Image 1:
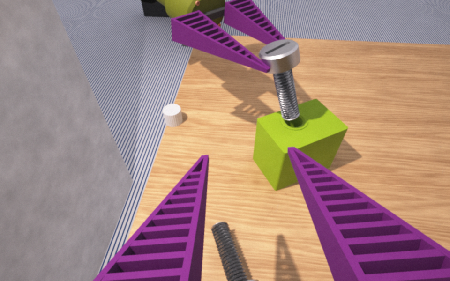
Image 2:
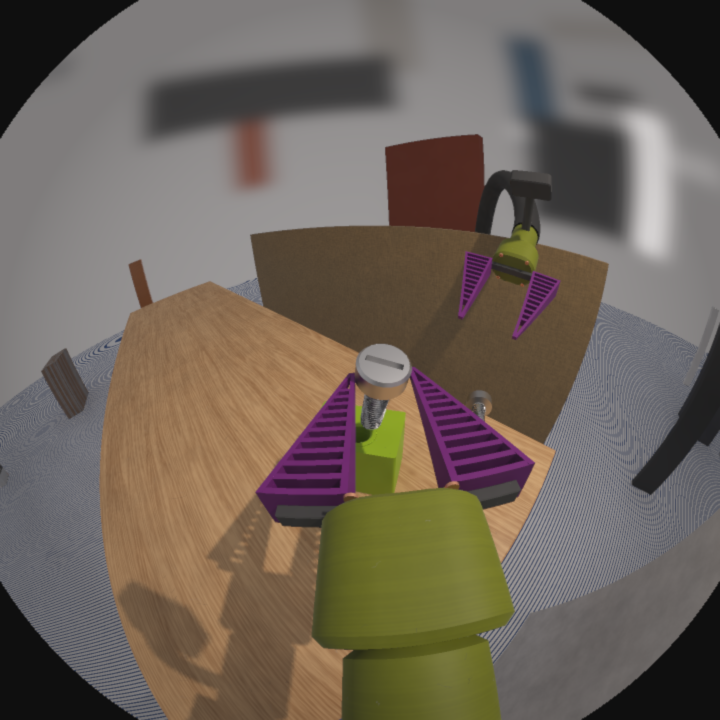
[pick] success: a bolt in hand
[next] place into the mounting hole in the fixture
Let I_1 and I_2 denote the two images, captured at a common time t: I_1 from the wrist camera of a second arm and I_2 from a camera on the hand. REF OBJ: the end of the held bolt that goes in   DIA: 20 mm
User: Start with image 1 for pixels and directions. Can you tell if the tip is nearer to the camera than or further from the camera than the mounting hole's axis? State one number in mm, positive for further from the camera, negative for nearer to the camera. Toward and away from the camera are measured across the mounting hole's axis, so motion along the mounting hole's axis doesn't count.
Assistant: -10.5
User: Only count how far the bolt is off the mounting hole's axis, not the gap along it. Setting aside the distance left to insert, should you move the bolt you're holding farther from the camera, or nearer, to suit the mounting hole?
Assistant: Farther
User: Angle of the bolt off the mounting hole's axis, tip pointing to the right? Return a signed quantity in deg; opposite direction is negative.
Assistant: 19
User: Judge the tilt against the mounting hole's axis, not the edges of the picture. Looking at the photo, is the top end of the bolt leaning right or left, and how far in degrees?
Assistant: Left, 19°
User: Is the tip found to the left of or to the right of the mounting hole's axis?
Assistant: Left
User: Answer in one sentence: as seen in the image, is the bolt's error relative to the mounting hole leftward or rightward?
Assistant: Its error is leftward.
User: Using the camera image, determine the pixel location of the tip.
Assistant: [290, 115]
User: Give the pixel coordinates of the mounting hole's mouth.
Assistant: [294, 119]
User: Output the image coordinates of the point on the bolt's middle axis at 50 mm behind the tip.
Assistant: [283, 76]
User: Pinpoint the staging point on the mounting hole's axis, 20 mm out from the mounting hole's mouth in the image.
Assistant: [297, 106]
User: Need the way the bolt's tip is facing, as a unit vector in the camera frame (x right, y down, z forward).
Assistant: [0.30, 0.73, 0.61]
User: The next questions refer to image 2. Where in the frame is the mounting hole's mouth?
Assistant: [359, 432]
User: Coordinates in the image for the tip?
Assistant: [370, 420]
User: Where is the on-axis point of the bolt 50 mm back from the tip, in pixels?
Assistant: [378, 389]
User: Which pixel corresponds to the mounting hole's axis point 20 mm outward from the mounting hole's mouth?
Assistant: [357, 418]
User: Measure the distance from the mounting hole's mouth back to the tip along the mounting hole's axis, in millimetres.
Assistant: 14.7 mm
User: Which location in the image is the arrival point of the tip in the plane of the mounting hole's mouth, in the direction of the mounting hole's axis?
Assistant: [371, 431]
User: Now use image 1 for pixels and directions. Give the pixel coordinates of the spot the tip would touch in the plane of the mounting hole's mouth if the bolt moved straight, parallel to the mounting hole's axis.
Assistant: [288, 124]
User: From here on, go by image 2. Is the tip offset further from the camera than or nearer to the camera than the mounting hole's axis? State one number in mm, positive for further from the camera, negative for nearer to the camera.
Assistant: 0.6
